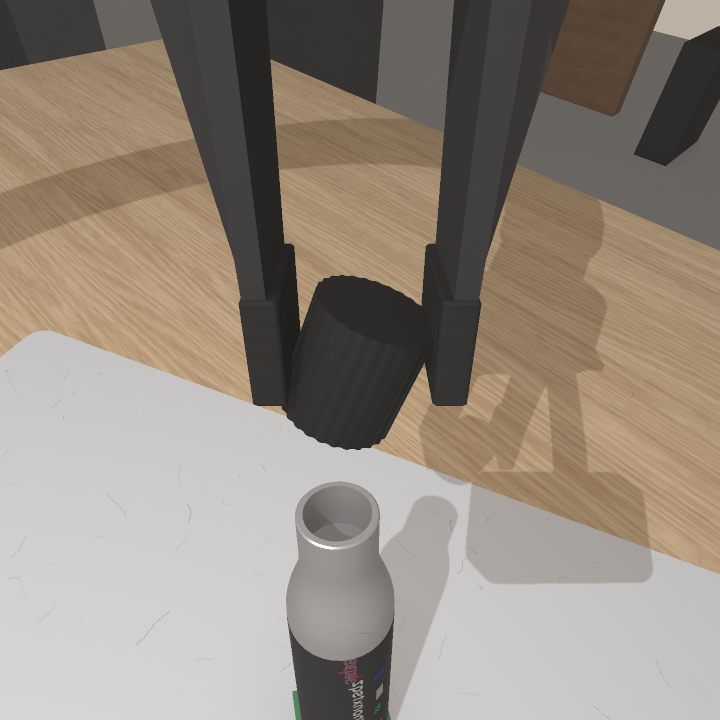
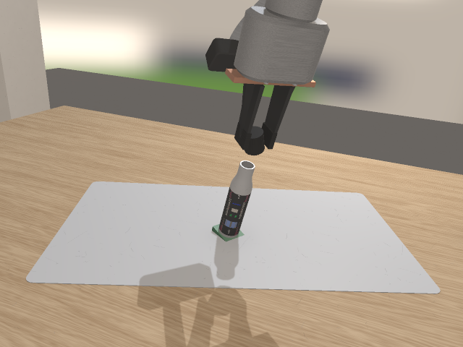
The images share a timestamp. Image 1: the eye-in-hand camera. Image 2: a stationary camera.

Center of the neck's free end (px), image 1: [337, 512]
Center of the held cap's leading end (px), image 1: [335, 407]
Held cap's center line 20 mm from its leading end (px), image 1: [369, 329]
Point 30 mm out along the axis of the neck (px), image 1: [333, 409]
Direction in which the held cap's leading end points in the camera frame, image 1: [-0.34, 0.79, 0.51]
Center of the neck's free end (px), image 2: [247, 164]
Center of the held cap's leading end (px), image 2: [254, 149]
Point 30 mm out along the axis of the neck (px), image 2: [253, 144]
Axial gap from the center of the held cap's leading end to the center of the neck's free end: 26.4 mm
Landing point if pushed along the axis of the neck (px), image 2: [249, 167]
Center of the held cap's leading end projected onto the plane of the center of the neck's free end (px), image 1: [338, 494]
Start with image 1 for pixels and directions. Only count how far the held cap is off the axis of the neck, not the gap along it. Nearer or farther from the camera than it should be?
farther
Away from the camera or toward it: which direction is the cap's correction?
Toward the camera.
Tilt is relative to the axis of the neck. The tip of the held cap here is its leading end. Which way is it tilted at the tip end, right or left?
left
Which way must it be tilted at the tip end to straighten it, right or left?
right
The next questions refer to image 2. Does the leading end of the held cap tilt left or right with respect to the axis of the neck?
Right
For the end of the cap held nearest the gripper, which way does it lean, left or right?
left
